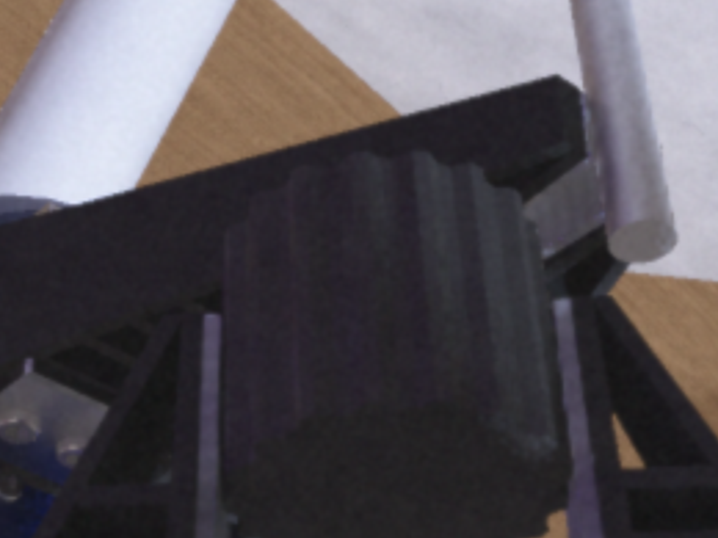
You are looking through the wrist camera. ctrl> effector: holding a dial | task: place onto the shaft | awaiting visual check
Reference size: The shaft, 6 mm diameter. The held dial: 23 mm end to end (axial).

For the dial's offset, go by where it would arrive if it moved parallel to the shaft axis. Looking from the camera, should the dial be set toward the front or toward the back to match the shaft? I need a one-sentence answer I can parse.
It should be set toward the back.
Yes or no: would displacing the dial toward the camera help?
No
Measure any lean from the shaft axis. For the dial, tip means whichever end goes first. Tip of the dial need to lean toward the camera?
No
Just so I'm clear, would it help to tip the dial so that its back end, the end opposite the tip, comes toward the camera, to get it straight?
Yes
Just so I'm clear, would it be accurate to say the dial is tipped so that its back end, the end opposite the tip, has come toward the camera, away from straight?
No
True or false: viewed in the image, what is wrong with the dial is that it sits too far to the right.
False
